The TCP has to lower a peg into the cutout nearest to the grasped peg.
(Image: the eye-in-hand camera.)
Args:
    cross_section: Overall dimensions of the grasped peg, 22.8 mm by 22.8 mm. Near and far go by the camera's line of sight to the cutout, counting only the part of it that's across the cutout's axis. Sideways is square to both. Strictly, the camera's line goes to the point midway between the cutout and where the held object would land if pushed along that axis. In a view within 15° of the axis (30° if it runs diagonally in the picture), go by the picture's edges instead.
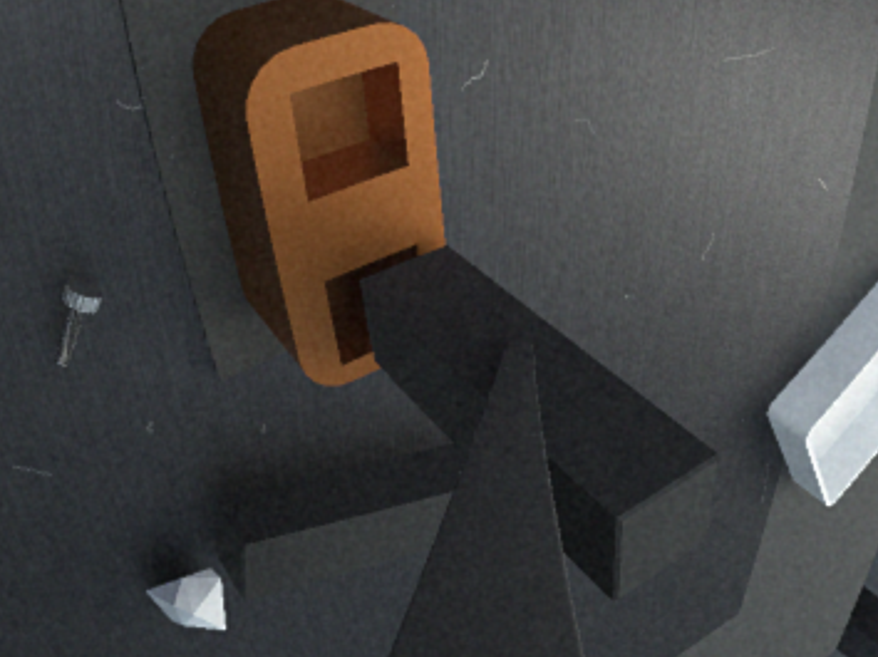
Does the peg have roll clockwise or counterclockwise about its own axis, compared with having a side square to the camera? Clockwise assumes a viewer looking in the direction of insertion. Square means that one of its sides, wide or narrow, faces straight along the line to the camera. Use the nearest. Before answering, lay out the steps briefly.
Across its leading end, its midline runs from [368, 319] to [446, 285]
Square to the camera, that would run from [377, 335] to [439, 268]
So it's rolled about 32° clockwise
Answer: clockwise

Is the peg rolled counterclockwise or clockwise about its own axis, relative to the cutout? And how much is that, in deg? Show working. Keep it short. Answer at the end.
Across its leading end, its midline runs from [368, 319] to [446, 285]
Matched to the cutout, that would run from [368, 319] to [446, 285]
So it's rolled about 0°
Answer: 0°

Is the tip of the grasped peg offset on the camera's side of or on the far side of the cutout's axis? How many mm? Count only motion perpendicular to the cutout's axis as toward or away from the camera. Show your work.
Leading end at [408, 301], cutout at [378, 305]
Gap along the axis ≈ 1.1 mm
Pushed straight in, it lands at [406, 299]
Its miss has a component of 16.3 px away from the camera
Scale that way ≈ 3.24 px/mm
Offset = 16.3 / 3.24 = 5.0 mm
Answer: far side, 5.0 mm

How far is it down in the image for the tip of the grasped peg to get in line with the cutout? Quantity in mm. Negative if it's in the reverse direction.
+5.4

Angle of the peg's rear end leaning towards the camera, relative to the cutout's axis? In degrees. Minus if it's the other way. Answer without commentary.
0

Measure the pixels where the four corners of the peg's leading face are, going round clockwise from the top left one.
[361, 280], [442, 247], [450, 321], [375, 355]

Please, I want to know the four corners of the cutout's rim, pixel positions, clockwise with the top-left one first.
[323, 281], [417, 243], [427, 327], [341, 366]

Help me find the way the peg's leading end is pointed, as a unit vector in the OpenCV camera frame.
[-0.63, -0.48, 0.61]

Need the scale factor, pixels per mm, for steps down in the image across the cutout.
4.4
